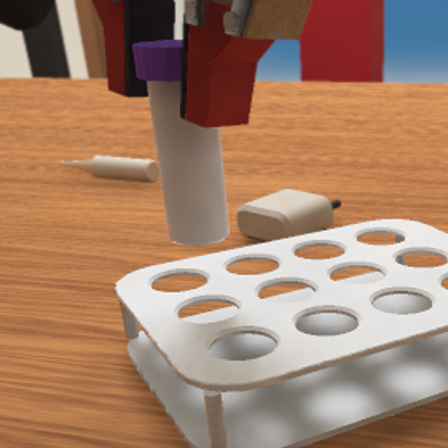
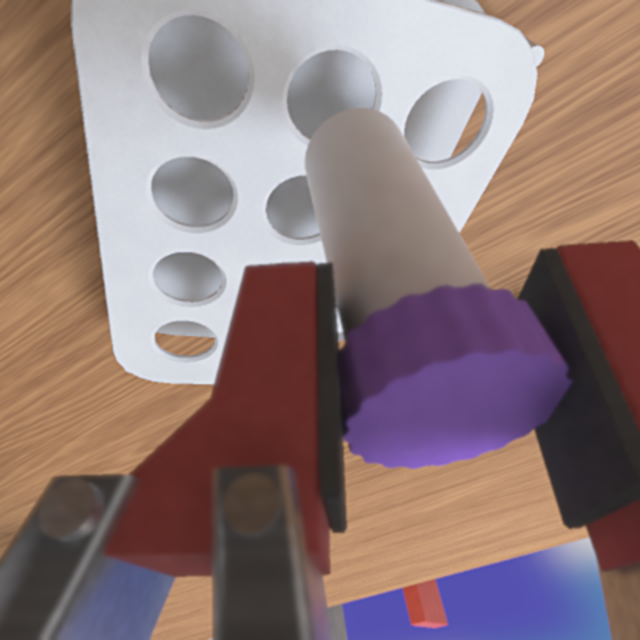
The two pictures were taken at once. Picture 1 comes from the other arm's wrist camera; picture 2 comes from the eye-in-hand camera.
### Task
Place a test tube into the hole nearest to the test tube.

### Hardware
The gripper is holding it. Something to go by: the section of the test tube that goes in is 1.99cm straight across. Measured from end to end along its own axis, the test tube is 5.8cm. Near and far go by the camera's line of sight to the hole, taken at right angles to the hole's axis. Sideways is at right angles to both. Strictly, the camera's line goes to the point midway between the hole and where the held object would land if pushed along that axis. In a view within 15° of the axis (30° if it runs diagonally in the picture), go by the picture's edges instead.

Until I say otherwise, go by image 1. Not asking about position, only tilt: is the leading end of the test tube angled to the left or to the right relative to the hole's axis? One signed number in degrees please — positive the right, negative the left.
0
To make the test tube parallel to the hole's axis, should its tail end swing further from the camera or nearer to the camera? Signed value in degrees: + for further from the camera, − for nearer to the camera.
0
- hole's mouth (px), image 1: [208, 308]
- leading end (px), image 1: [199, 236]
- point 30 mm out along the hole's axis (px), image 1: [197, 225]
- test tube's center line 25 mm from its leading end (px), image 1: [190, 160]
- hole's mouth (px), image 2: [332, 102]
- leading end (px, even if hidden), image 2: [353, 157]
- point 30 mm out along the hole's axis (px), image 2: [357, 166]
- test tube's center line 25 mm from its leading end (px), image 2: [383, 234]
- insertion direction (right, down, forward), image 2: [-0.13, -0.74, 0.66]
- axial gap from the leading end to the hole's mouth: 26.1 mm
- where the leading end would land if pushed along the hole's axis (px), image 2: [332, 103]
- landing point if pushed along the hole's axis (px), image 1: [208, 308]
